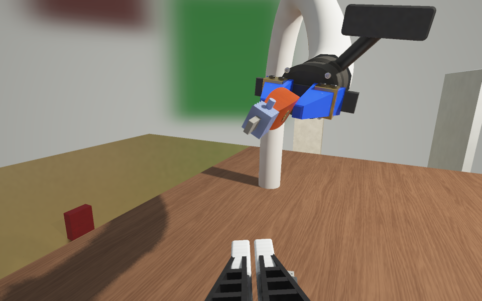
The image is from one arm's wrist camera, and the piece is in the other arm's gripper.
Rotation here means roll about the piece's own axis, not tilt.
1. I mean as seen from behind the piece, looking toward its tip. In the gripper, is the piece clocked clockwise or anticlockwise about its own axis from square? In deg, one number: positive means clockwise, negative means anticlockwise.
-22
